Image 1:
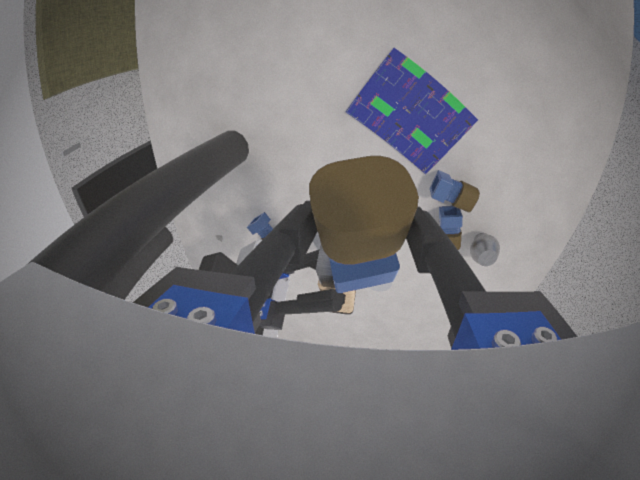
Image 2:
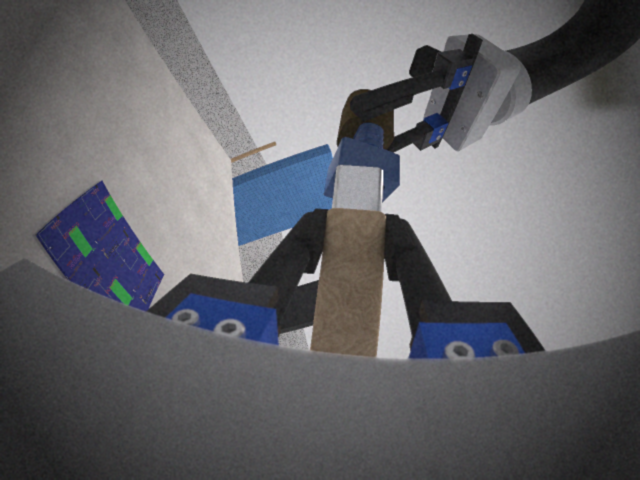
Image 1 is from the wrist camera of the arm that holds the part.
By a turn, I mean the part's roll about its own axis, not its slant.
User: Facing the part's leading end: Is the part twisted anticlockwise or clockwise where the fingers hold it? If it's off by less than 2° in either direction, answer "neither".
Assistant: Clockwise
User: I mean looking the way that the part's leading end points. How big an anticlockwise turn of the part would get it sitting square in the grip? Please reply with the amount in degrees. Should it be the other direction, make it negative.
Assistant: -16.4
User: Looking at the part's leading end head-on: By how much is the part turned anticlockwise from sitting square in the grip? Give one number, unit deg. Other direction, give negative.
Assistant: -16.4
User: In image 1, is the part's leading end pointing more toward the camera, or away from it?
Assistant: Away
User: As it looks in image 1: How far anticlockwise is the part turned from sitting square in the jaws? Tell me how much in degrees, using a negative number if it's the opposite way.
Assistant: 16.4
